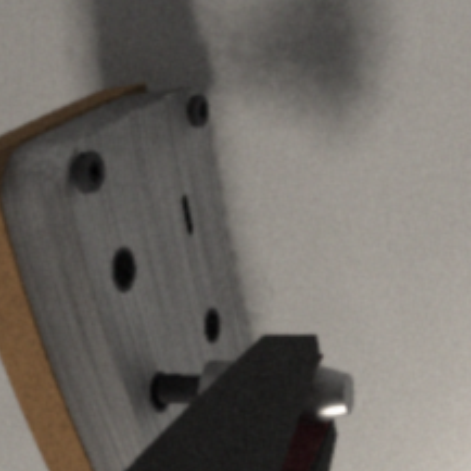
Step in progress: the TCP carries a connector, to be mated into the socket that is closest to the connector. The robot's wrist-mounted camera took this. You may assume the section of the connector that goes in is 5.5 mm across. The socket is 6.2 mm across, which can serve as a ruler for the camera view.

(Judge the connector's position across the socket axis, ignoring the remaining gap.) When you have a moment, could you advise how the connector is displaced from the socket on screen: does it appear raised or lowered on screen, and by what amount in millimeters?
Raised, 0.8 mm
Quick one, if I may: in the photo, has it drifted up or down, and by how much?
Up, 0.8 mm
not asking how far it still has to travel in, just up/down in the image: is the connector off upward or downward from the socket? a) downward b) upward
b
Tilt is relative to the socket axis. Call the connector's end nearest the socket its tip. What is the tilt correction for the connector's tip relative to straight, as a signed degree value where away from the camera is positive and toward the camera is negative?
+3°
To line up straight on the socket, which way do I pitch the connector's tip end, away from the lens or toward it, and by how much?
Away from the lens, 3°
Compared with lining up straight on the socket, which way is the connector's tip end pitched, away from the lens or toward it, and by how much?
Toward the lens, 3°
